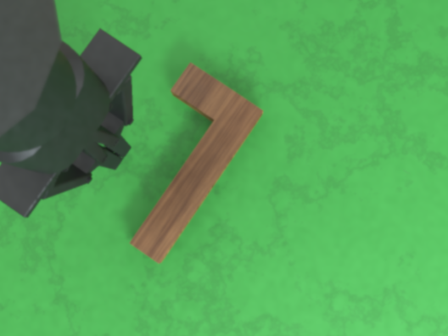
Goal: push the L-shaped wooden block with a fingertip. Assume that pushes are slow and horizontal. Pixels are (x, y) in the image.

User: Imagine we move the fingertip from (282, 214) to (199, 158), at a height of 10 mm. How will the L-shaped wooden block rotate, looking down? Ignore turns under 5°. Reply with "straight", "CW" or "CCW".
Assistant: straight
